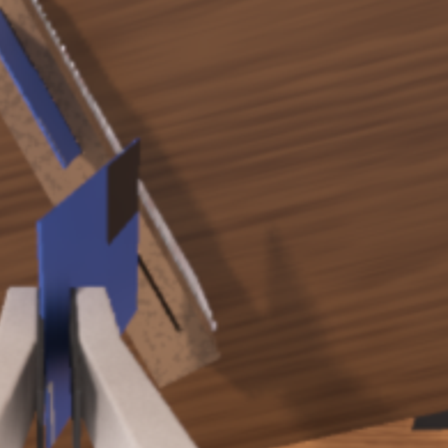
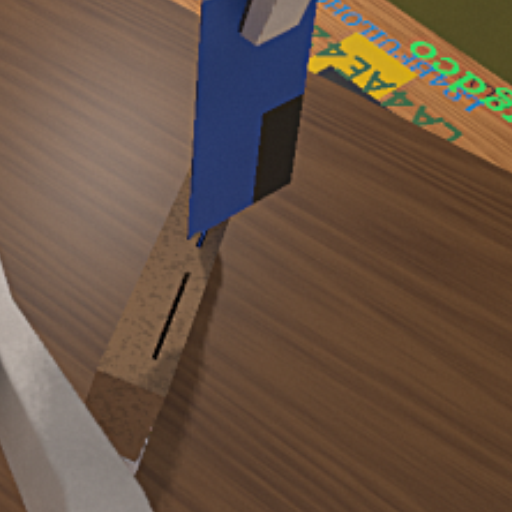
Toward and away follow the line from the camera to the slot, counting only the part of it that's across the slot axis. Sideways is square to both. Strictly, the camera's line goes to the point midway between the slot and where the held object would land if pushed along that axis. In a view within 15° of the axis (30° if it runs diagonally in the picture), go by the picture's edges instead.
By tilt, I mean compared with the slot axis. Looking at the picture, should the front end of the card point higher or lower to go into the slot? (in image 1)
lower

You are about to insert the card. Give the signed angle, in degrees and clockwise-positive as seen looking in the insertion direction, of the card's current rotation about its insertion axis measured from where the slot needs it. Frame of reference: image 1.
+30°

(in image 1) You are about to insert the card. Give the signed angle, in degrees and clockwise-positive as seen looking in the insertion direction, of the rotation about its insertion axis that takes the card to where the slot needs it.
-30°

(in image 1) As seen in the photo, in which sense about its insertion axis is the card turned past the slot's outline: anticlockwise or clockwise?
clockwise

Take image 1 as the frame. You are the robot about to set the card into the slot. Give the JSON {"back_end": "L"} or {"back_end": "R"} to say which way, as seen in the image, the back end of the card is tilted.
{"back_end": "L"}

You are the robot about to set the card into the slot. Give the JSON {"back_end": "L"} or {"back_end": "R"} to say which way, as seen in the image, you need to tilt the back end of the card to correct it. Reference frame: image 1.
{"back_end": "R"}

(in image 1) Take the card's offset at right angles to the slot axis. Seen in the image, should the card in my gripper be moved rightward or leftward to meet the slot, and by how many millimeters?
Rightward, 3 mm

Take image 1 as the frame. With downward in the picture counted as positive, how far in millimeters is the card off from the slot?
-22 mm
